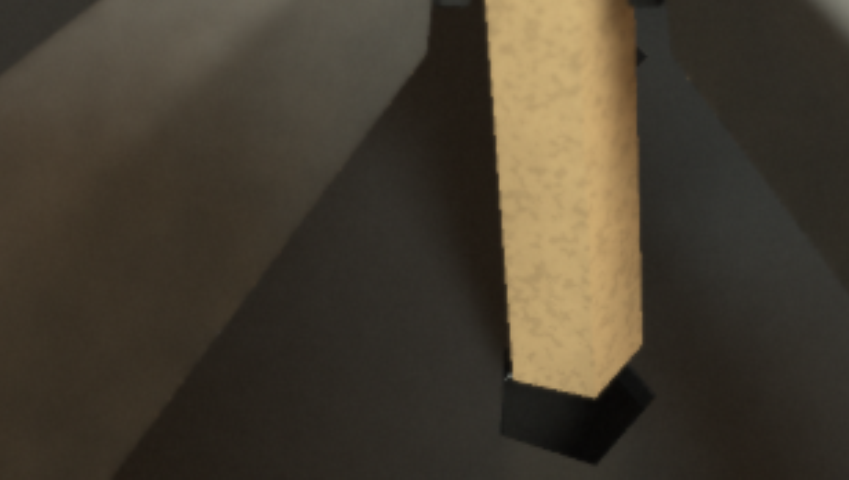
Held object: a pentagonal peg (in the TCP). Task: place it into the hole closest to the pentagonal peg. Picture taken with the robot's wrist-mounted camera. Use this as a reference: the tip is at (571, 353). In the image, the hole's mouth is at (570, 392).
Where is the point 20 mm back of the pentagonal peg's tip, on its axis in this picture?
(560, 129)

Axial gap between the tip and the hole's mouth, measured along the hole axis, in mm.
1.6 mm

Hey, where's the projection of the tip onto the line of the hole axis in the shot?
(570, 378)

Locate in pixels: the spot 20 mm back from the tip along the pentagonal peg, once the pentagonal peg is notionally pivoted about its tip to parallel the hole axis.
(574, 149)

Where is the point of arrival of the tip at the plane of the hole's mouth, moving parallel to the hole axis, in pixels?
(571, 368)

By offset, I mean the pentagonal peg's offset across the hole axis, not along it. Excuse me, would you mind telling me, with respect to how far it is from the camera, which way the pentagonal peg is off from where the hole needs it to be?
Too far from the camera

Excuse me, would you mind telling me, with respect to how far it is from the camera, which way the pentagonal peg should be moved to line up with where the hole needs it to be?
Nearer the camera

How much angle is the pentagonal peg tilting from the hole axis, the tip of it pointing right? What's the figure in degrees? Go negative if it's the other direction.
+3

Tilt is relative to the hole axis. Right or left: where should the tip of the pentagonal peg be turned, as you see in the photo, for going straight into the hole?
left

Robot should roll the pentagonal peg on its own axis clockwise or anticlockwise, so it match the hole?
clockwise

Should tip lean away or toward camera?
away

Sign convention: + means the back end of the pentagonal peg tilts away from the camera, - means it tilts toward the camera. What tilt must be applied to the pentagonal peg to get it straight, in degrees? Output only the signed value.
-6

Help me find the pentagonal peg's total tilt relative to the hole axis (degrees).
6 deg
